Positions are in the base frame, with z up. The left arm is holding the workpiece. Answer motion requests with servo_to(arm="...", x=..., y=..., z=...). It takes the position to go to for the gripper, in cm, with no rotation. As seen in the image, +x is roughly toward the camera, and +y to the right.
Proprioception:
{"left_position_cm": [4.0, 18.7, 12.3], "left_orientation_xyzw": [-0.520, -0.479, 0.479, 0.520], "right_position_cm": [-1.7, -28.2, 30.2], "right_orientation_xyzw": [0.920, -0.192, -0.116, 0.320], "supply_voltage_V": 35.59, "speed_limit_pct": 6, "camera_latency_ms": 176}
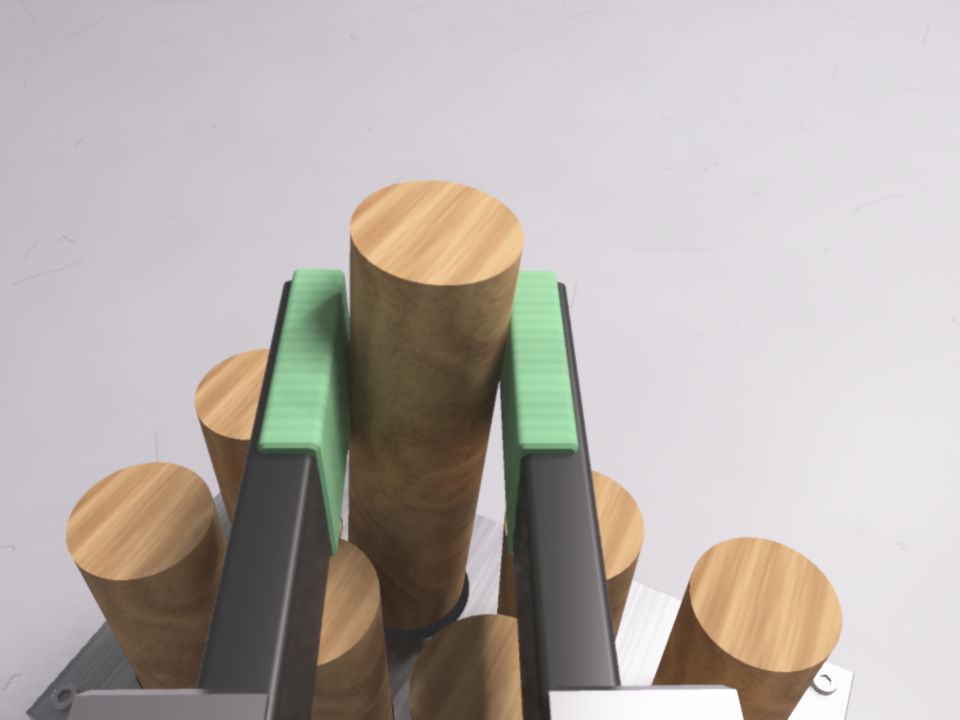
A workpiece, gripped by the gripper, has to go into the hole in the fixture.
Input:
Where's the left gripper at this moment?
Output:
[4.0, 18.7, 12.3]
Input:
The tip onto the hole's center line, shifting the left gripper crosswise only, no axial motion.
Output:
servo_to(arm="left", x=3.7, y=18.8, z=12.3)
